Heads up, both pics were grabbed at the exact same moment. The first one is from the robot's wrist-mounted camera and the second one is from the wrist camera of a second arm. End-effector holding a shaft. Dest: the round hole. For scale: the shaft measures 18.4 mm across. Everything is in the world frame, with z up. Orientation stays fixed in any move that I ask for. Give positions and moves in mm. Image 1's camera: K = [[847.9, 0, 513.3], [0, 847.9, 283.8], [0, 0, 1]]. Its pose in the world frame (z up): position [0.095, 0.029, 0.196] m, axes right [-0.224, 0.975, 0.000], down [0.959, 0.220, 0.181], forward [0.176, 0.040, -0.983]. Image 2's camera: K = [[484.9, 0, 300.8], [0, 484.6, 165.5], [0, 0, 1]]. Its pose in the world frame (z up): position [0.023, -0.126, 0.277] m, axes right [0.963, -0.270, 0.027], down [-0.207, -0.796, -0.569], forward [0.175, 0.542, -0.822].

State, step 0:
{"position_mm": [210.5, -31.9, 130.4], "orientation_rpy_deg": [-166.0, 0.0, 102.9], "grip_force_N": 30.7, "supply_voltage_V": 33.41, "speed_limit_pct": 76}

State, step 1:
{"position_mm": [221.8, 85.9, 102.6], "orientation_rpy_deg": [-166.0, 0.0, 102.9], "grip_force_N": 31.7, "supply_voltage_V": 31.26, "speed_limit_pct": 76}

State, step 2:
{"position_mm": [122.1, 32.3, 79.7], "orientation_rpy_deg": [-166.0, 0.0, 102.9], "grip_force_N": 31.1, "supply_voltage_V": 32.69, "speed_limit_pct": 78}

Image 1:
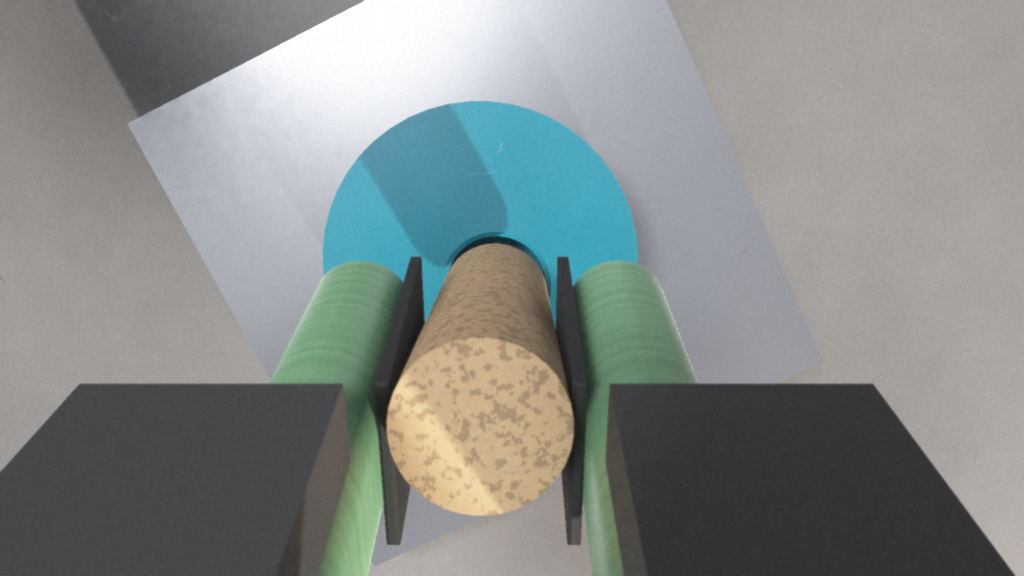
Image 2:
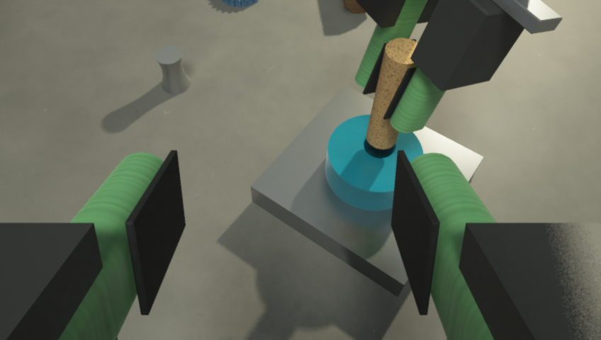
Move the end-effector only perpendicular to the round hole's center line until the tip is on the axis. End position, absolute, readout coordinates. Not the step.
[122.0, 32.3, 79.7]
